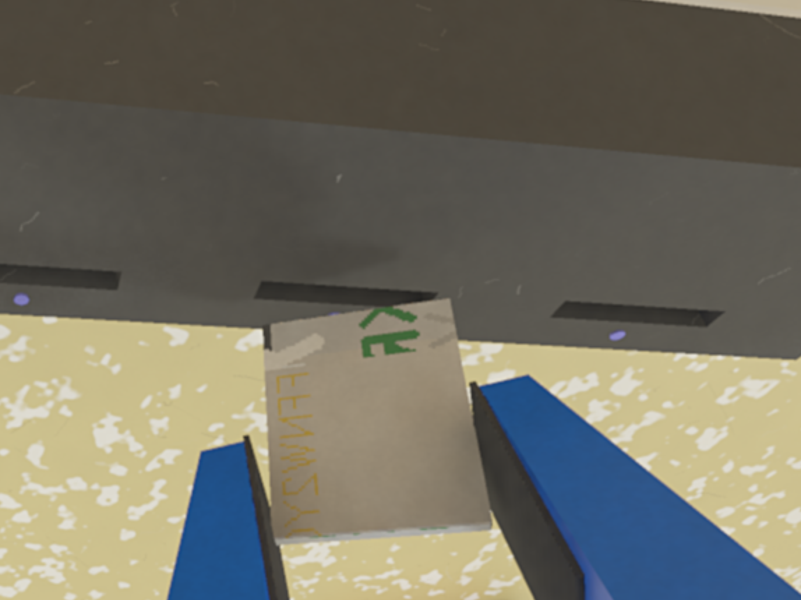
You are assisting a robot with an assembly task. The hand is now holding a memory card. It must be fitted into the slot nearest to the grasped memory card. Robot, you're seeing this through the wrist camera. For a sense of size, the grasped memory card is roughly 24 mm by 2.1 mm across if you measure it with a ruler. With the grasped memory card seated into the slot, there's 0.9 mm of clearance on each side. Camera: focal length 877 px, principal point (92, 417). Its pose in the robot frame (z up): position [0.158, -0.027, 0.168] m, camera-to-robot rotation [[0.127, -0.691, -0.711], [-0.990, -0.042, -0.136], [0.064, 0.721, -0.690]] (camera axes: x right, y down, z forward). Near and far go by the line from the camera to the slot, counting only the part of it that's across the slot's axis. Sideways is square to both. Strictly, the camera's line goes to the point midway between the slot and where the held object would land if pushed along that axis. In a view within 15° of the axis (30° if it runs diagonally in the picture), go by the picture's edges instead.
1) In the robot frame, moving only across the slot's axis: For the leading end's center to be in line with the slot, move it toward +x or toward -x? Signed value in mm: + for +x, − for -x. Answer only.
-2.6
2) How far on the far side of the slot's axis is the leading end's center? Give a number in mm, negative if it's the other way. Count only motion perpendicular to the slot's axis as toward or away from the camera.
-2.9
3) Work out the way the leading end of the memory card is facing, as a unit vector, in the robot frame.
[0.22, -0.10, -0.97]
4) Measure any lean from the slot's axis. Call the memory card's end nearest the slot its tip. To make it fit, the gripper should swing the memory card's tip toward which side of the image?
Left
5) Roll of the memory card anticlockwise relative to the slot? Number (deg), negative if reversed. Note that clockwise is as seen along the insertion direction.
26
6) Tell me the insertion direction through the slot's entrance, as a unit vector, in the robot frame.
[0.22, 0.00, -0.98]
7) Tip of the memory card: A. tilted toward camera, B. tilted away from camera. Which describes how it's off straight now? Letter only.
B
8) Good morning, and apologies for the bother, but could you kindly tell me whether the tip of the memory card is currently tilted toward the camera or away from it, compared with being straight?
Away
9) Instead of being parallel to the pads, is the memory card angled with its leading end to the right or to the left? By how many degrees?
8° right
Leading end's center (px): (353, 316)
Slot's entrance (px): (346, 295)
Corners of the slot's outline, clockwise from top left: (261, 280), (439, 292), (426, 309), (253, 299)
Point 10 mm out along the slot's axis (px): (360, 354)
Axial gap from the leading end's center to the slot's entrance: 5.7 mm
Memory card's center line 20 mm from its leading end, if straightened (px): (384, 446)
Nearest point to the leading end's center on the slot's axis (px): (353, 328)
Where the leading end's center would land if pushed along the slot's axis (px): (345, 282)
